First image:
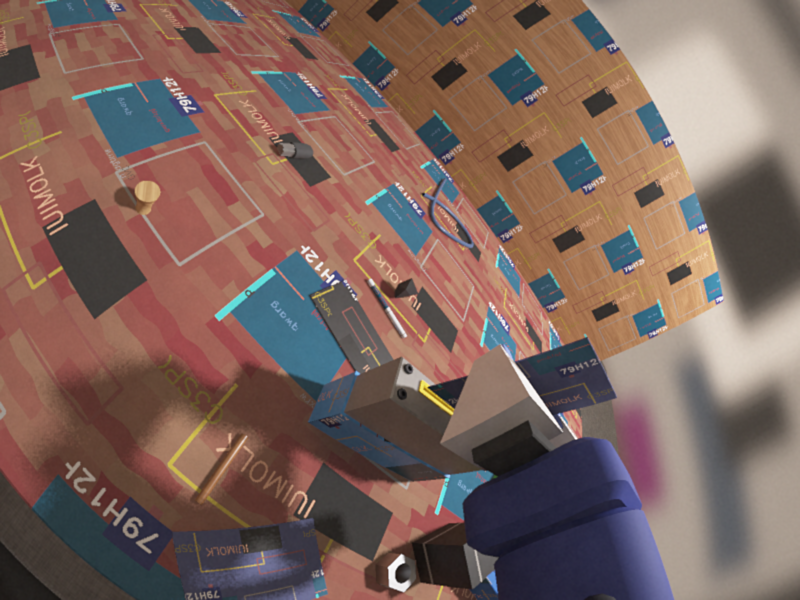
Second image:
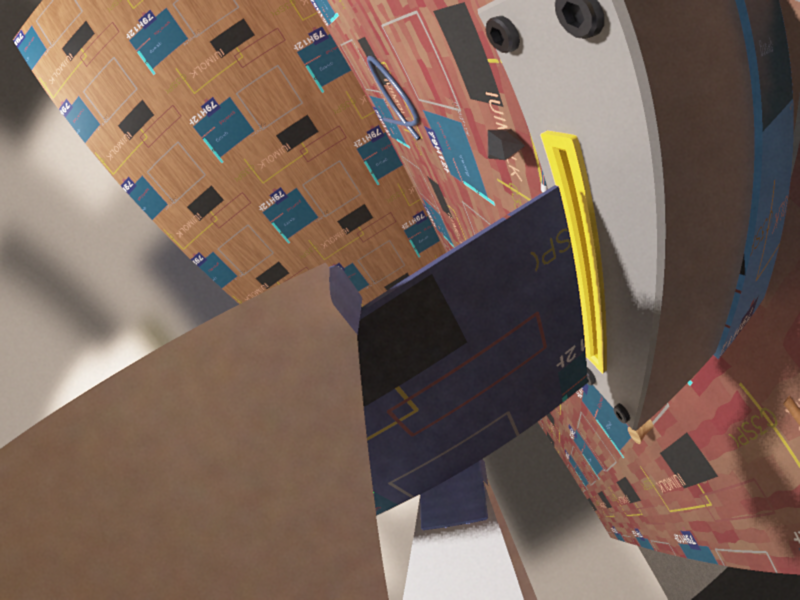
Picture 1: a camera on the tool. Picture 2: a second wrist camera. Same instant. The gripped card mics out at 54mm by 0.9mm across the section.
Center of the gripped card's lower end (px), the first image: (456, 410)
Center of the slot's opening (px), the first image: (454, 411)
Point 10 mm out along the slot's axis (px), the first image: (468, 407)
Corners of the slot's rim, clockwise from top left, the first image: (424, 386), (478, 428), (478, 431), (424, 389)
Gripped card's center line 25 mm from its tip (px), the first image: (493, 402)
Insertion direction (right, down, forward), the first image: [-0.71, 0.41, 0.57]
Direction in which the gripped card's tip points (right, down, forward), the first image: [-0.70, 0.36, 0.61]
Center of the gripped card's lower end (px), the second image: (581, 309)
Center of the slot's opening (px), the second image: (587, 281)
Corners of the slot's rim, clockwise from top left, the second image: (556, 152), (564, 154), (596, 361), (591, 356)
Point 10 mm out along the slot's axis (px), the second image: (549, 308)
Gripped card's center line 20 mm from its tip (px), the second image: (502, 368)
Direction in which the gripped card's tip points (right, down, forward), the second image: [0.84, -0.54, 0.01]
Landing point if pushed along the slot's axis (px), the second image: (595, 298)
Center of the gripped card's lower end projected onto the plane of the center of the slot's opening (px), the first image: (450, 411)
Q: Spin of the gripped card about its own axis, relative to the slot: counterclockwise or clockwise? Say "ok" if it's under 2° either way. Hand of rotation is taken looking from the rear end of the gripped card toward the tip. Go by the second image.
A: ok
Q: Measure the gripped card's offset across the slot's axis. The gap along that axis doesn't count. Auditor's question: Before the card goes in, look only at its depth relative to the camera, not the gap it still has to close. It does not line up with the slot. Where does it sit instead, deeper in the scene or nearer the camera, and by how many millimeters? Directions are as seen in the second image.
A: Deeper in the scene, 1 mm
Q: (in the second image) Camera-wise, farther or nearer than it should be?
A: Farther
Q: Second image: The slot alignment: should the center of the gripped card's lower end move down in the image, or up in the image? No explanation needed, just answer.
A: Up
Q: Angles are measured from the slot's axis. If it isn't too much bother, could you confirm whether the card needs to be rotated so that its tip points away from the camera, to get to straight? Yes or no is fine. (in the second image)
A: No
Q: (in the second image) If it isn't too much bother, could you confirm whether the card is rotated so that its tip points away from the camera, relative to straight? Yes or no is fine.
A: Yes
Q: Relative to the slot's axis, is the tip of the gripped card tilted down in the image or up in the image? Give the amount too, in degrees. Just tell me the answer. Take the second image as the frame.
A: 2° up
